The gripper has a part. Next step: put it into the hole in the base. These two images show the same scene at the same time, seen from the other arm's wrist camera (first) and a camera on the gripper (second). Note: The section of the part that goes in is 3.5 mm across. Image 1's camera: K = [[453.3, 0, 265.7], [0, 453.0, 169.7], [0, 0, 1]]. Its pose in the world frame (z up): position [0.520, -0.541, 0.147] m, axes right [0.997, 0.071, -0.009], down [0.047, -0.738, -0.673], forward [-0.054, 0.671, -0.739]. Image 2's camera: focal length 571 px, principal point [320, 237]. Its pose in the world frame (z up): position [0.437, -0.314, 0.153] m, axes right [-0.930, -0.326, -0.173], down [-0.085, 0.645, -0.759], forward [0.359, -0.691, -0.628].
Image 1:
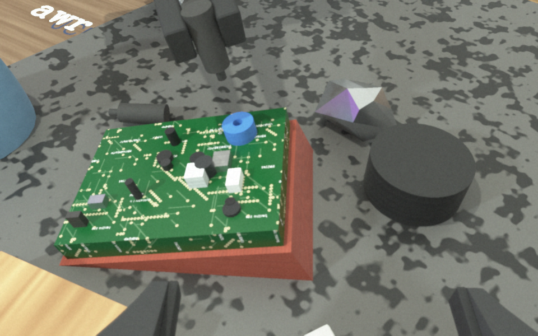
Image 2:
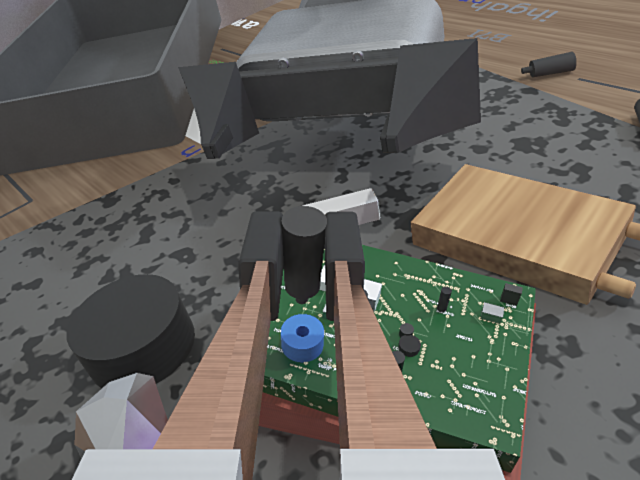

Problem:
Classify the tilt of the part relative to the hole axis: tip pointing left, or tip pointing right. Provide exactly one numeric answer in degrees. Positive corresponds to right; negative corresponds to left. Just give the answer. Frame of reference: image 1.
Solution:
1
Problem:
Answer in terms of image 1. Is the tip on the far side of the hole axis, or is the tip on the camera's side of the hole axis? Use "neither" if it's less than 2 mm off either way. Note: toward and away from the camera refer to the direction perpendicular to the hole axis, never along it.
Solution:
Far side
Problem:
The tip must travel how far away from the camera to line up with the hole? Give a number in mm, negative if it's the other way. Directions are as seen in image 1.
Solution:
-4
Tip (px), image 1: [222, 78]
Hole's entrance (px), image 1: [237, 122]
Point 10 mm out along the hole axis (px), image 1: [230, 102]
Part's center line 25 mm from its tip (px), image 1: [199, 16]
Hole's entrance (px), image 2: [302, 331]
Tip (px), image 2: [301, 299]
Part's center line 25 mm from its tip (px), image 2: [304, 230]
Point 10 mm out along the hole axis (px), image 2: [302, 309]
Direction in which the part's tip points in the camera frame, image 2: [-0.04, 0.72, 0.69]
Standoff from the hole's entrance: 19 mm
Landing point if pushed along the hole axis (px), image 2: [301, 341]
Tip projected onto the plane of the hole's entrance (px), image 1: [235, 116]
